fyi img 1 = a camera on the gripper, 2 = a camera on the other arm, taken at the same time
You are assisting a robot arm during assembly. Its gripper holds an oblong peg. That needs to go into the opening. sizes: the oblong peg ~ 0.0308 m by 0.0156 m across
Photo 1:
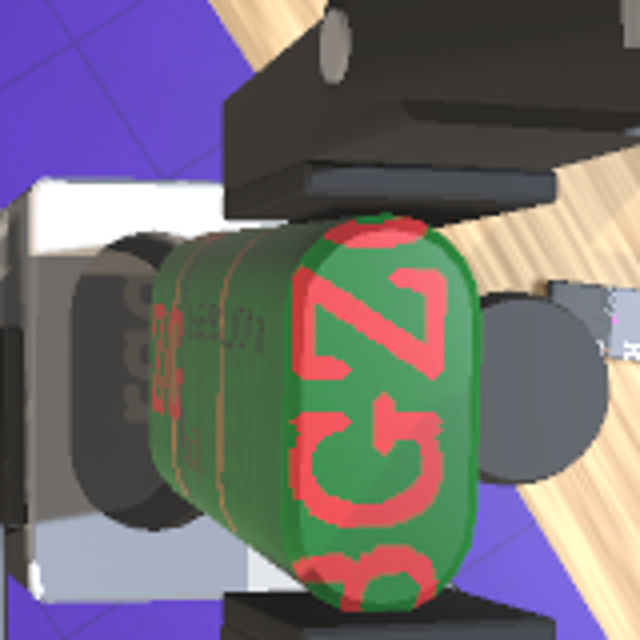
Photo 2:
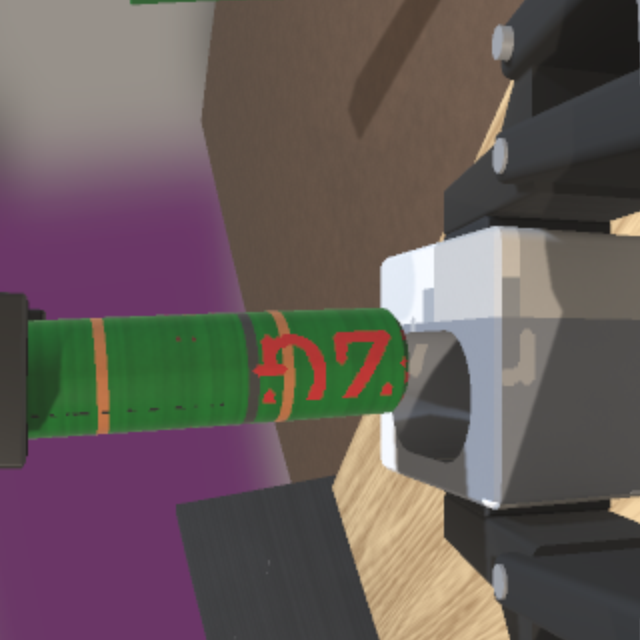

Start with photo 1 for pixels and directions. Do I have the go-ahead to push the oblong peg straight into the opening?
No. Swing the oblong peg's rear end 3° to the right and 4° toward the top of the picture, pivoting on its tip. Shift the oblong peg 5.5 mm to the left. Then guide it straight in.
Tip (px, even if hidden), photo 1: [217, 368]
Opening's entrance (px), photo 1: [154, 381]
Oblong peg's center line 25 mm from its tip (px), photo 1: [264, 381]
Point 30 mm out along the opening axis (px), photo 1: [214, 381]
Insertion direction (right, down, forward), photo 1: [-0.22, 0.00, 0.98]
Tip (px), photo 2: [373, 359]
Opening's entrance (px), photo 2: [426, 394]
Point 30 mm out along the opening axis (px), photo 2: [237, 397]
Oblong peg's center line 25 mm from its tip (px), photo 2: [215, 368]
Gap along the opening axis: 8.3 mm
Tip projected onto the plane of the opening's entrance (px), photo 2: [422, 359]
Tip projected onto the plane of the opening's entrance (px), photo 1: [200, 368]
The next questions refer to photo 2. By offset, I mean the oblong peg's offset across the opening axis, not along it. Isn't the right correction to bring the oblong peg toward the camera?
Yes
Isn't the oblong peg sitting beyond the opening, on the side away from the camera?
Yes
